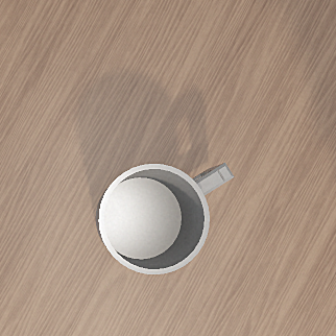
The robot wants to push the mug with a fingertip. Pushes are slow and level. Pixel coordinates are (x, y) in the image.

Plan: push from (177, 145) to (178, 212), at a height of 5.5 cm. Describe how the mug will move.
It slides, and turns clockwise by about 20° (seen from above).
